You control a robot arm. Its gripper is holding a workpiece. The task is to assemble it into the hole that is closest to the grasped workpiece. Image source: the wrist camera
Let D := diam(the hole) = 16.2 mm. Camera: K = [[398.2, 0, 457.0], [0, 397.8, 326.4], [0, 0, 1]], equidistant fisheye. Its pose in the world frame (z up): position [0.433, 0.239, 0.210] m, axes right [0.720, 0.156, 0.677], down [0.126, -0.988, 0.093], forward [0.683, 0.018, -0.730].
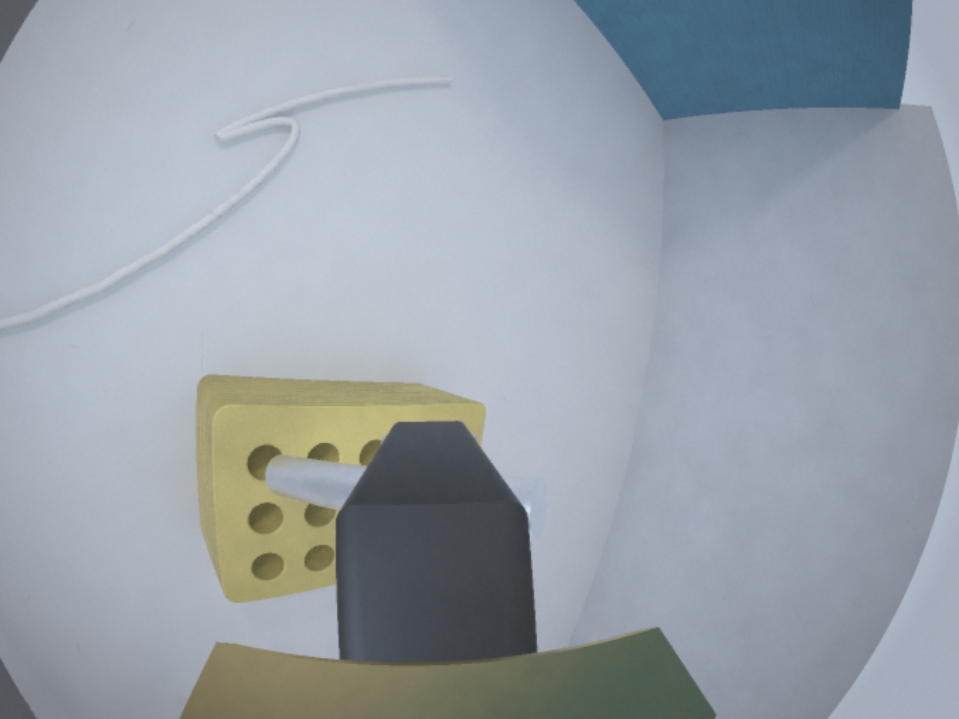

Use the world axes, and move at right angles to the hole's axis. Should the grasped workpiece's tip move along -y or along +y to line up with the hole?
-y
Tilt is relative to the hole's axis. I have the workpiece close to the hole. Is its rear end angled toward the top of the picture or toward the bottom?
Top
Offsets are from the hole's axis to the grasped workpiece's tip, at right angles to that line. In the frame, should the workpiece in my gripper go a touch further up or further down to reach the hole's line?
down
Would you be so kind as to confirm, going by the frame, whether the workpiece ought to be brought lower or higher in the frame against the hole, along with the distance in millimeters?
Lower, 2 mm
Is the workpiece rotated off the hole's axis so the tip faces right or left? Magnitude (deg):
22 deg left
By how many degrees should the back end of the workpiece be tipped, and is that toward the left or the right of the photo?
22°, toward the left.
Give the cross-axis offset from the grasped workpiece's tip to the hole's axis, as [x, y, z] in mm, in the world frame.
[-1.3, -2.1, 0.0]
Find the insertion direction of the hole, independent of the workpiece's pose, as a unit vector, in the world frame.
[0.00, 0.00, -1.00]
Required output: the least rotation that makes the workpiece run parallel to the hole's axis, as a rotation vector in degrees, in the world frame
[14, -19, 0]
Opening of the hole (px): [266, 464]
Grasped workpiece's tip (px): [282, 475]
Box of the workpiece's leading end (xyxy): [265, 454, 297, 495]
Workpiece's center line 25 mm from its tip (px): [327, 484]
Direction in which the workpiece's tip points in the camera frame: [-0.89, 0.12, 0.44]
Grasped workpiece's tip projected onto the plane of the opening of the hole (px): [269, 459]
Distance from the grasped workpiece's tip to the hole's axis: 2 mm
